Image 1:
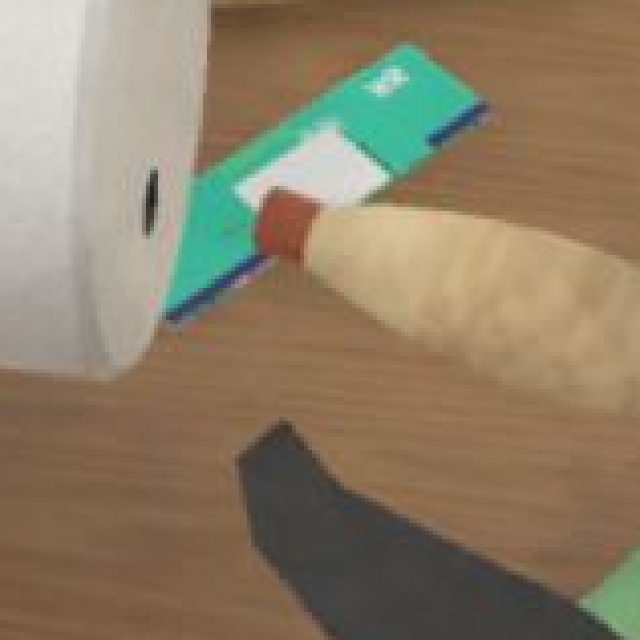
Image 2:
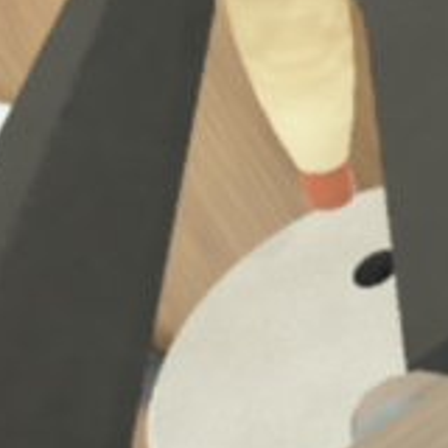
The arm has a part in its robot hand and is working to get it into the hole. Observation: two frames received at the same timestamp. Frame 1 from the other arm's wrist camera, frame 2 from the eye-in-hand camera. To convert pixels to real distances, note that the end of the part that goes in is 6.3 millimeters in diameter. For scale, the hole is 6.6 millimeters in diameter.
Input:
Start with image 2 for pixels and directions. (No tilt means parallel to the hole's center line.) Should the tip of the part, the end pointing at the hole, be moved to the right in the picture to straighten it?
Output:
Yes
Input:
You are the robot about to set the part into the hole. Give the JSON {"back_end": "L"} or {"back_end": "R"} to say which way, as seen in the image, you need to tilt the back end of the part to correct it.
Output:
{"back_end": "L"}
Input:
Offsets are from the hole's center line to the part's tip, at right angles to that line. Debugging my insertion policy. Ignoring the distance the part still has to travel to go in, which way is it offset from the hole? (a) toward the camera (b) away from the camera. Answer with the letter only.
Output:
b
